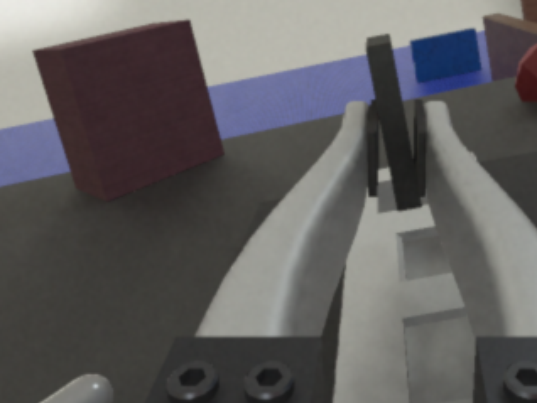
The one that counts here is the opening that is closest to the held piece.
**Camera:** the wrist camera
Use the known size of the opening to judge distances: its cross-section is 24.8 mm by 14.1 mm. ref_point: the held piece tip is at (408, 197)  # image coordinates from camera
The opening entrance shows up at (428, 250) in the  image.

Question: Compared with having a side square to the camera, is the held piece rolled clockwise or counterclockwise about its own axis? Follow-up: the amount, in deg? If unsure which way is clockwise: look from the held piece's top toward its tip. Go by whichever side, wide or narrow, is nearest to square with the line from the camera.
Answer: clockwise, 1.2°
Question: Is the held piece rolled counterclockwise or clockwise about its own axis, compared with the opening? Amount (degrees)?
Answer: 0.0°
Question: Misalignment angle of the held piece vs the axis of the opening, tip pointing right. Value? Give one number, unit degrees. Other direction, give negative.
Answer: 0.0
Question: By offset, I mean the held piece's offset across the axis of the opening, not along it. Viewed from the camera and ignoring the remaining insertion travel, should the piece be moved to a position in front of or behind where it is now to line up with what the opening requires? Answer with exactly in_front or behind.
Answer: in_front
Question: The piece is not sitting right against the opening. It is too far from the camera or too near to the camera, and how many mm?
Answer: Too far from the camera, by 8.4 mm.
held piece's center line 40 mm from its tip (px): (381, 60)
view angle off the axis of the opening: 62.6°
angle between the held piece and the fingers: 95.2°
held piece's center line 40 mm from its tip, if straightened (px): (381, 59)
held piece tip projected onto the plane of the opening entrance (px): (416, 238)
